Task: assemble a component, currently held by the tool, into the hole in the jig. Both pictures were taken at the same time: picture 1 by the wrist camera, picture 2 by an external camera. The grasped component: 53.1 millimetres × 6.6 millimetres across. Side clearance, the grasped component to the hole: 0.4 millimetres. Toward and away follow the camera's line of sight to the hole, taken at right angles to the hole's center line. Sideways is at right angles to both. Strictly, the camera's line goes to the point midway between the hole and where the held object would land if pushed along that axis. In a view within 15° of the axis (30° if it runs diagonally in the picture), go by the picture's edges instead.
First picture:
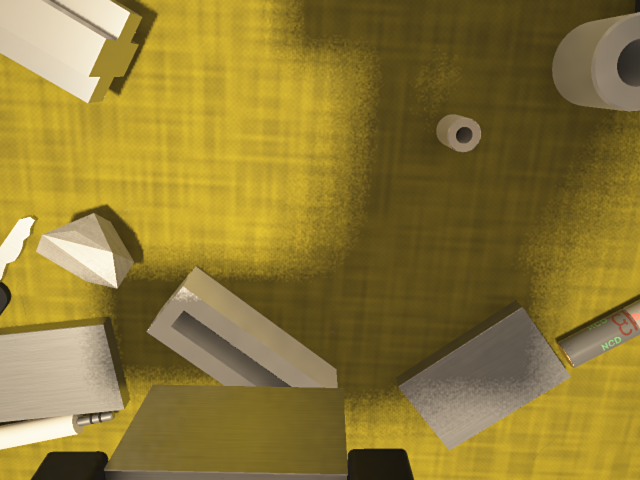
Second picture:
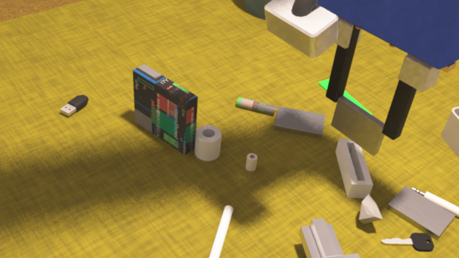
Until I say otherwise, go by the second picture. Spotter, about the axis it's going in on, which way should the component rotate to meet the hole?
Clockwise
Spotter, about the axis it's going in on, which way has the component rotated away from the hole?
Counterclockwise
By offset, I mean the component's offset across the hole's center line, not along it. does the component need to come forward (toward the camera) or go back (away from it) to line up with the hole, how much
back, 3.7 mm
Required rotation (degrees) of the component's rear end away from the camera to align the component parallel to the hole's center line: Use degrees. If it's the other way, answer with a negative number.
1
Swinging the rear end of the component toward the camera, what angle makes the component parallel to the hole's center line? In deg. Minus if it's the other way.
-1
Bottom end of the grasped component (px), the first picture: (248, 396)
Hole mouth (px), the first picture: (243, 364)
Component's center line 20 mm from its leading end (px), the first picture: (237, 441)
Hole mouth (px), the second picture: (355, 161)
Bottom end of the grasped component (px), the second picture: (353, 139)
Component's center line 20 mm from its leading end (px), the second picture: (358, 123)
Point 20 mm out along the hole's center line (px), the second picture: (360, 146)
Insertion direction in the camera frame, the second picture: [-0.08, 0.75, 0.65]
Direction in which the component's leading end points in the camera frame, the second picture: [-0.08, 0.74, 0.67]
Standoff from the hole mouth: 29.3 mm
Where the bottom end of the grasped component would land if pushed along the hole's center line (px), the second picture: (347, 160)
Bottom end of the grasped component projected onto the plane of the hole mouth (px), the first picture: (258, 346)
